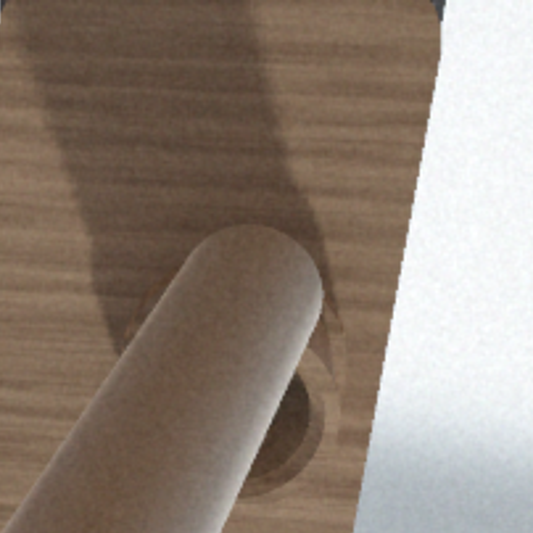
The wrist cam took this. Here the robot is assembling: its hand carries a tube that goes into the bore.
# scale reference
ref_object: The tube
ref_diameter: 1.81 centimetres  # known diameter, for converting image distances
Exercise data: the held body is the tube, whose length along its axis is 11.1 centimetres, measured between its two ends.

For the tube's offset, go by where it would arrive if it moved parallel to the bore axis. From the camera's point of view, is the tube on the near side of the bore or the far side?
The near side.
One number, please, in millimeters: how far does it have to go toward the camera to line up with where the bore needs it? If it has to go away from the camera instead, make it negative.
-20.3 mm
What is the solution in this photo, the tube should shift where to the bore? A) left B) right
A
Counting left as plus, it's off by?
-2.6 mm
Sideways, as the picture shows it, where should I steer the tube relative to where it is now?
Further left
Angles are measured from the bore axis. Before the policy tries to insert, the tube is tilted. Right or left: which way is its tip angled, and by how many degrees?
Right, 13 degrees
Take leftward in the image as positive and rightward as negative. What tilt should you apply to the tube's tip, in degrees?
13°
